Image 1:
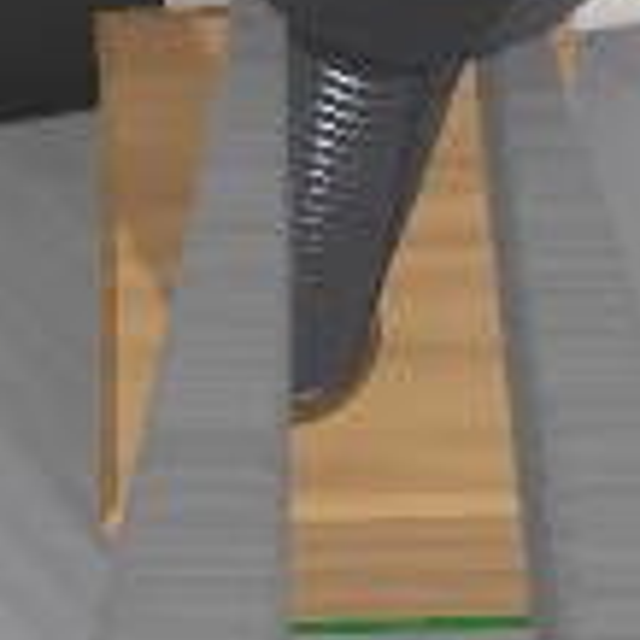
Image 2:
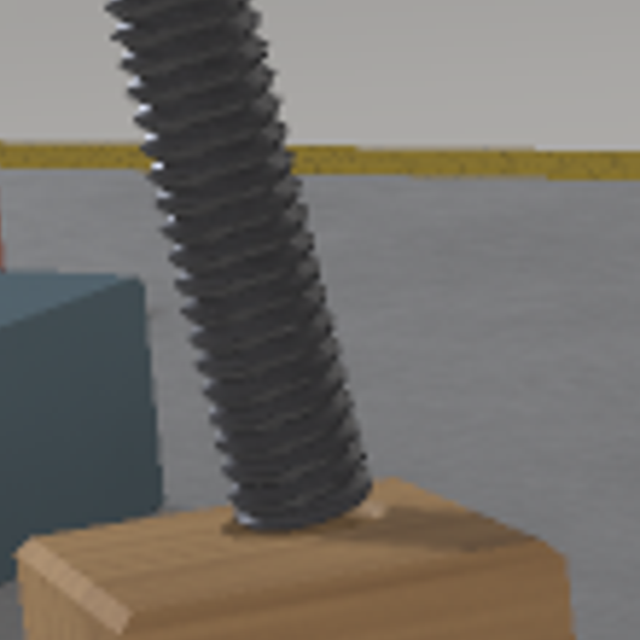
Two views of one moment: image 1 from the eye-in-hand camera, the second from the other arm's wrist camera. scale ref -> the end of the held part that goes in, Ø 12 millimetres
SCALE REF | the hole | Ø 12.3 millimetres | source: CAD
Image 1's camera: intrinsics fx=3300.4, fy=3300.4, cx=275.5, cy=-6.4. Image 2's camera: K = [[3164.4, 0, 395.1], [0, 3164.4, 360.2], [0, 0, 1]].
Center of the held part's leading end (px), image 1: (281, 325)
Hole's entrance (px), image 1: (281, 329)
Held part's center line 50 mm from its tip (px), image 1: (370, 19)
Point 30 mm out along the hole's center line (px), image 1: (255, 218)
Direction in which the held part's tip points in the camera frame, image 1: [-0.10, 0.44, 0.89]
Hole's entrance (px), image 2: (306, 519)
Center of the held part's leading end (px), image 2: (304, 505)
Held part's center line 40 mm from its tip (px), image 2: (188, 33)
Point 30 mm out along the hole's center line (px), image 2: (264, 153)
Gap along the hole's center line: 1 mm
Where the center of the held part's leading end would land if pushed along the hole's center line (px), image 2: (306, 519)
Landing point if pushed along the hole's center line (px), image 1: (281, 329)
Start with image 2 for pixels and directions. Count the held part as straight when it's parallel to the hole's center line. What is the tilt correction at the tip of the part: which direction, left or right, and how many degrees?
Left, 7°
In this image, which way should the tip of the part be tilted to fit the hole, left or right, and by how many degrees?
Left, 7 degrees
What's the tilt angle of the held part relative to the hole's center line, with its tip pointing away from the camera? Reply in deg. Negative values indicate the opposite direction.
9
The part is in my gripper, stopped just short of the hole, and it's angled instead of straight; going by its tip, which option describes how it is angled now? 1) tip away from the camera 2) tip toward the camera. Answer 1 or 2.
1
